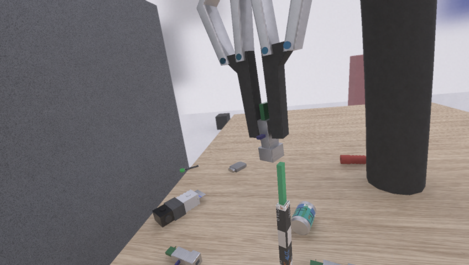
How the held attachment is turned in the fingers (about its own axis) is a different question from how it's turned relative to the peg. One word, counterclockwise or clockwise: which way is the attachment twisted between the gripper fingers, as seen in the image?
clockwise
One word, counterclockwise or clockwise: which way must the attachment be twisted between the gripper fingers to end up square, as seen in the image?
counterclockwise
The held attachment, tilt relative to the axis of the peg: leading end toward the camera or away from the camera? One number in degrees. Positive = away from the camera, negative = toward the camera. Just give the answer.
-2
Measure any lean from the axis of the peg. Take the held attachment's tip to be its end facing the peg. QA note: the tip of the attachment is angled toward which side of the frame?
Right
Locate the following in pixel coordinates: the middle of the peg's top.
(280,163)
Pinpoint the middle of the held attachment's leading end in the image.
(272,157)
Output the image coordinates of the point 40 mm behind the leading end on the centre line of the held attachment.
(265,110)
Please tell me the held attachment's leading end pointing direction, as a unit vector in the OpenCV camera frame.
[0.17, 0.95, 0.26]
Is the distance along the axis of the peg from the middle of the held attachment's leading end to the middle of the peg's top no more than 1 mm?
No
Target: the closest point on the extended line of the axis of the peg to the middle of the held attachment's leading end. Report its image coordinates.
(280,159)
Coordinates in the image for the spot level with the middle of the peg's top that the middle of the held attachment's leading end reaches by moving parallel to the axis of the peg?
(272,162)
